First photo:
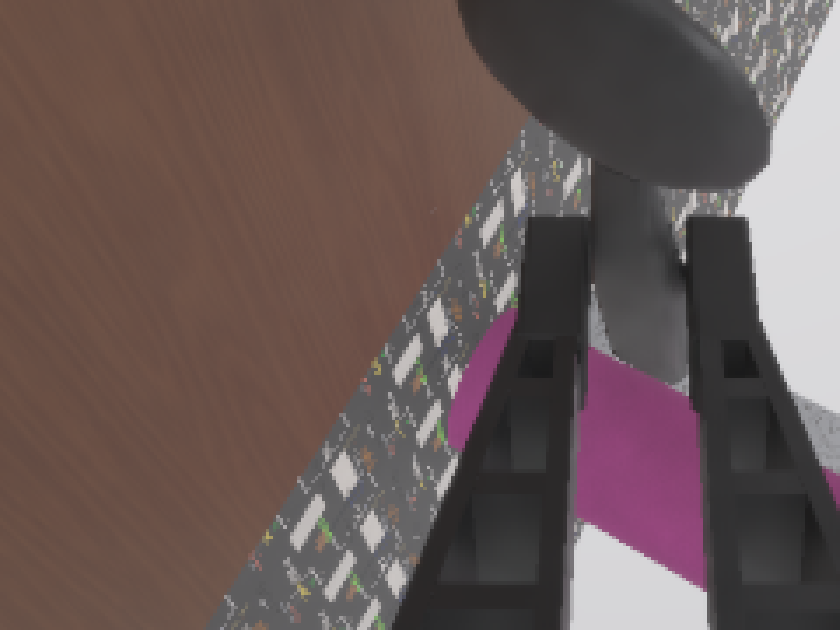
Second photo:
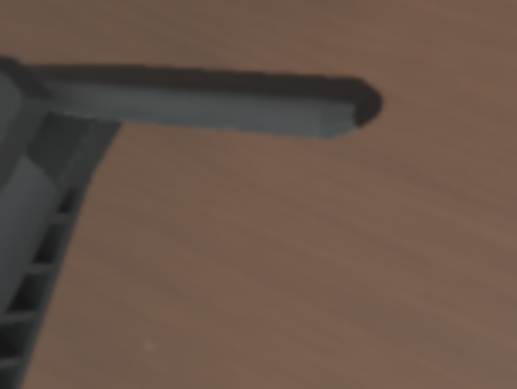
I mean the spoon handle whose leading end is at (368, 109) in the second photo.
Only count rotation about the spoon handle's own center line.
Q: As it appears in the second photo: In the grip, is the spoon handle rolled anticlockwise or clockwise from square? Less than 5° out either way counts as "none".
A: Anticlockwise
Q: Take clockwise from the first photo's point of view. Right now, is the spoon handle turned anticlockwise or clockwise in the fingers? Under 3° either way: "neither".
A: Clockwise
